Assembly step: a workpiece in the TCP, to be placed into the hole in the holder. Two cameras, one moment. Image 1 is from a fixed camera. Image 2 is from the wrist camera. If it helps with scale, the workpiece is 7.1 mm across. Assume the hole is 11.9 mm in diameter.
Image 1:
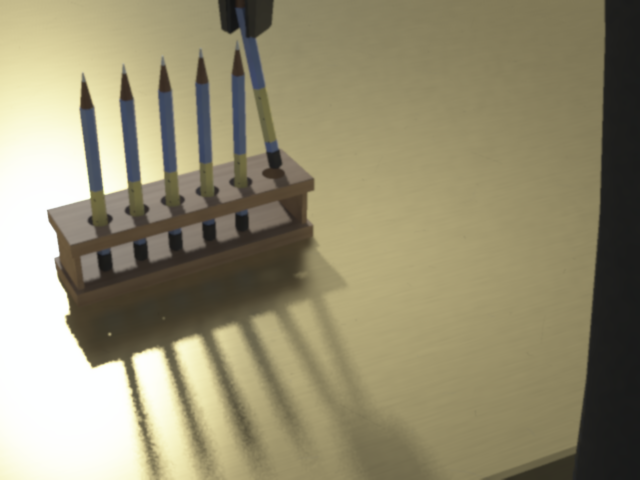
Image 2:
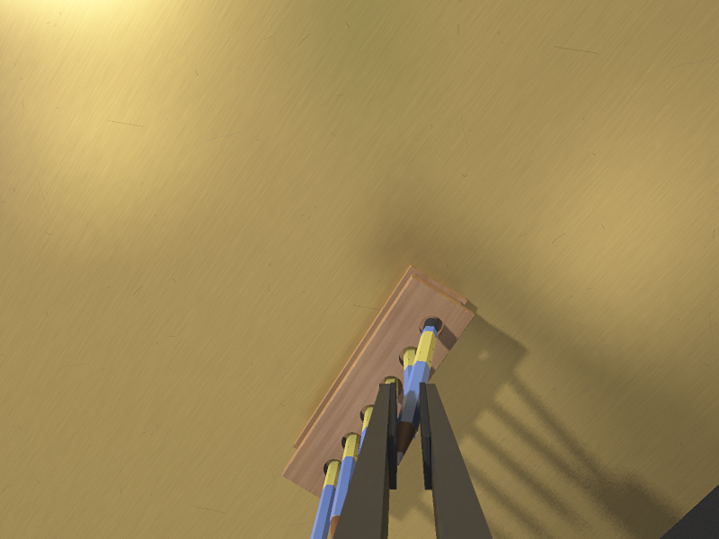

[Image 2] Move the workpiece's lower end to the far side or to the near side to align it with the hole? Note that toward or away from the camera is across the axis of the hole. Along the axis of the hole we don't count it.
Far side
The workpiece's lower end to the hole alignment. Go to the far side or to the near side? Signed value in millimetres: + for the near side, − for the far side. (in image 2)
-3
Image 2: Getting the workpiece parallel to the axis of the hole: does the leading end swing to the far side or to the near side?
Far side
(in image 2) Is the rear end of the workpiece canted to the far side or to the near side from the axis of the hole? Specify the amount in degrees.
4° to the far side
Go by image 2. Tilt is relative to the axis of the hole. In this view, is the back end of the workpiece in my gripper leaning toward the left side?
Yes
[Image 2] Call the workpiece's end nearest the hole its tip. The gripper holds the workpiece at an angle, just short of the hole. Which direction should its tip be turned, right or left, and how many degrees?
Left, 9 degrees
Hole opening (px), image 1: [273, 173]
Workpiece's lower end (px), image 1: [276, 166]
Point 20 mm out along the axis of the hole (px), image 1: [273, 138]
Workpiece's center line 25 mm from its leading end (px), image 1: [267, 123]
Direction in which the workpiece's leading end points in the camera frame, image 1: [0.16, 0.81, 0.56]
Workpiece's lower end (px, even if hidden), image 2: [431, 323]
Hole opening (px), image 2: [431, 327]
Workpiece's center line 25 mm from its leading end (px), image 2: [426, 346]
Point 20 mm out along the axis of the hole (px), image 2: [434, 341]
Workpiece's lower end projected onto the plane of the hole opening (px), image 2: [431, 322]
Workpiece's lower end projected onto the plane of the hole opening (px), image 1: [276, 170]
